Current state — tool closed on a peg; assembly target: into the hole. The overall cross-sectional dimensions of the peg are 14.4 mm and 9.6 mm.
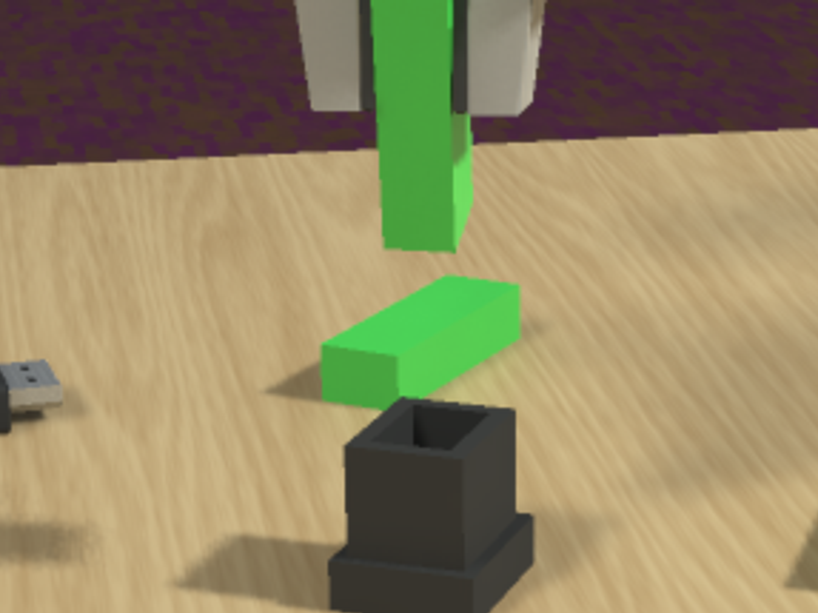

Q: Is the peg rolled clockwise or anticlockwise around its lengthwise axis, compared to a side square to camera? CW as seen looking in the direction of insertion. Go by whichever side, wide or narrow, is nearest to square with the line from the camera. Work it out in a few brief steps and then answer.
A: Across its tip, its midline runs from (393, 223) to (464, 227)
Square to the camera, that would run from (392, 226) to (464, 224)
So it's rolled about 11° clockwise
Final answer: Clockwise
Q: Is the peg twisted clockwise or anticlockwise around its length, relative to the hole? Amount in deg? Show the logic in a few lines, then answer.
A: Across its tip, its midline runs from (393, 223) to (464, 227)
Matched to the hole, that would run from (394, 220) to (462, 230)
So it's rolled about 10° anticlockwise
Final answer: 10° anticlockwise
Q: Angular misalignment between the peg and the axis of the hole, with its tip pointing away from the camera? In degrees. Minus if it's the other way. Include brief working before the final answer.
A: If it were straight, the peg would be seen about 75° from end-on
It's seen about 63° from end-on
Its upper end leans 75 - 63 = 12° nearer to the camera, so its tip points further from the camera
Final answer: 12
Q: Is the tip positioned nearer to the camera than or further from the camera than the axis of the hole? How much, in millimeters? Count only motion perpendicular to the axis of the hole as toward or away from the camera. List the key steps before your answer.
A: Tip at (428, 225), hole at (431, 427)
Gap along the axis ≈ 28.0 mm
Pushed straight in, it lands at (432, 427)
Its miss has a component of 0.1 px nearer to the camera
Scale that way ≈ 2.39 px/mm
Offset = 0.1 / 2.39 = 0.0 mm
Final answer: 0.0 mm
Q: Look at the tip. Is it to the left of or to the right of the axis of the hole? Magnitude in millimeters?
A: 0.1 mm right
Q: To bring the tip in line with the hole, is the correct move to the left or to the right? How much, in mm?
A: 0.1 mm left
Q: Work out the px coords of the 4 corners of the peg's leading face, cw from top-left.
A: (402, 198), (472, 202), (455, 253), (383, 249)
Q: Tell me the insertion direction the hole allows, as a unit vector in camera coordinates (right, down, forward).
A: [0.00, 0.89, 0.46]
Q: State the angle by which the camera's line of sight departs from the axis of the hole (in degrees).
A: 71
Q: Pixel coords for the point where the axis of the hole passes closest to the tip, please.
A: (427, 225)
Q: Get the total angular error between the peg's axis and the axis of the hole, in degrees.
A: 12
